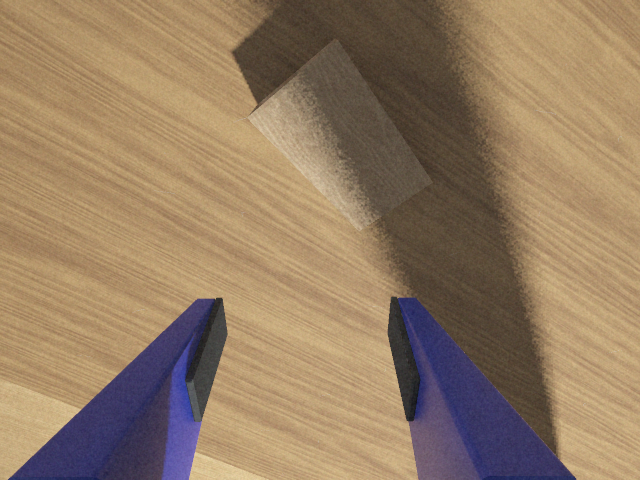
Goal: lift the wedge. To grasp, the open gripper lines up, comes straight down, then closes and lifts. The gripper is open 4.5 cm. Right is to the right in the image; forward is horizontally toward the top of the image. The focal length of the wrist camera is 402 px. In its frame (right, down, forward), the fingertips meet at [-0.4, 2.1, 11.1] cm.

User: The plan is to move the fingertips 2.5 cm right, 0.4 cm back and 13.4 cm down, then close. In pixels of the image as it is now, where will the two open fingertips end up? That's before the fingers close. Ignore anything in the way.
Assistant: [318, 172] and [396, 172]

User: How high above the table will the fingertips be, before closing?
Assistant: 1.2 cm

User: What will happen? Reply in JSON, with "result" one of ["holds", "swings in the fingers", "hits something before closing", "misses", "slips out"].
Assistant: {"result": "hits something before closing"}
